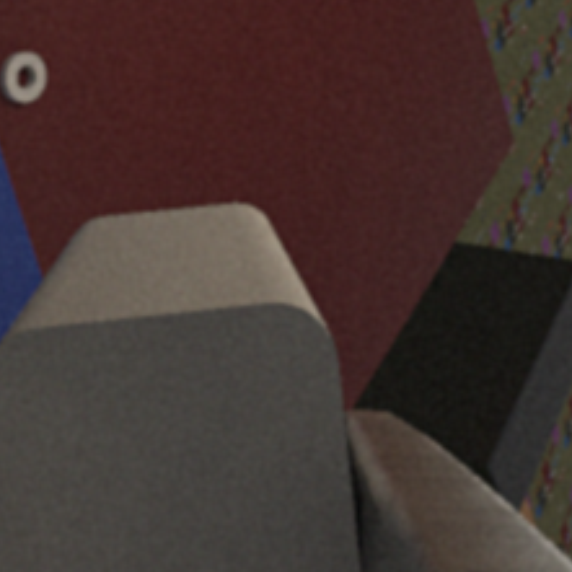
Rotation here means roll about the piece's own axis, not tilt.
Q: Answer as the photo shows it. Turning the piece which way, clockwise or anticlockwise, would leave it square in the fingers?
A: Clockwise
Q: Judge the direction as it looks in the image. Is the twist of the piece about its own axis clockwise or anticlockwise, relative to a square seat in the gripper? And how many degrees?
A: 8° anticlockwise
